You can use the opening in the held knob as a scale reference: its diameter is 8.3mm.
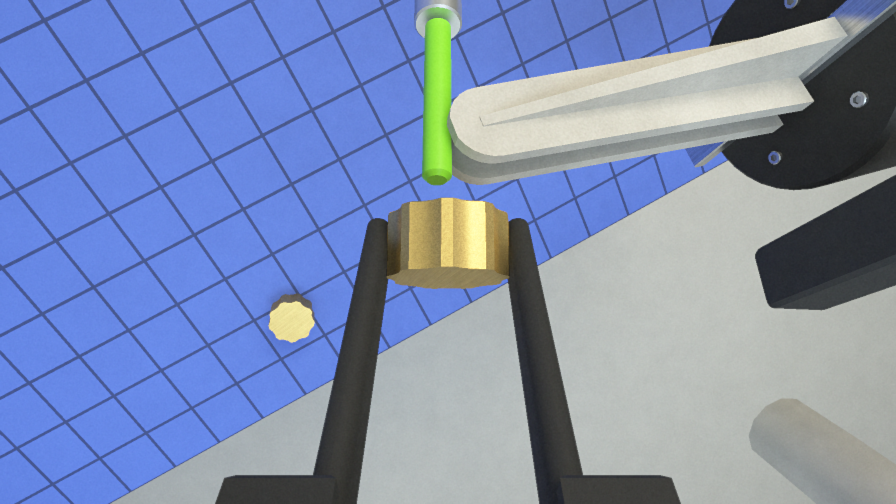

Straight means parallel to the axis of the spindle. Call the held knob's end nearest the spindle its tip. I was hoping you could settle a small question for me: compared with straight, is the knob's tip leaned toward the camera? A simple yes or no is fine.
Yes
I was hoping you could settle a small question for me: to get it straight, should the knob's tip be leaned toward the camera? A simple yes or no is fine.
No
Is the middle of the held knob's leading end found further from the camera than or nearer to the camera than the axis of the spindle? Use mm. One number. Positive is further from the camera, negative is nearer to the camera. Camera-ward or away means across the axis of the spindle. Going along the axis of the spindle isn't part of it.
-2
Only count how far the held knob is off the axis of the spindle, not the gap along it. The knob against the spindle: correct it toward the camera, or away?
away
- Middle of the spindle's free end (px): (436, 180)
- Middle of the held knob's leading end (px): (448, 216)
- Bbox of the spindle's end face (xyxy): [426, 175, 447, 185]
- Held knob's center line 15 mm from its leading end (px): (448, 274)
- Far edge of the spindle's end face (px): (437, 185)
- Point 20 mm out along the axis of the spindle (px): (436, 249)
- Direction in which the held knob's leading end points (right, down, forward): [0.00, -0.97, 0.23]
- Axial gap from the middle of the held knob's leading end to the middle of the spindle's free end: 12 mm
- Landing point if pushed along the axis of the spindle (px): (447, 177)
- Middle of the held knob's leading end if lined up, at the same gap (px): (436, 219)
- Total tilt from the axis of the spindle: 10°
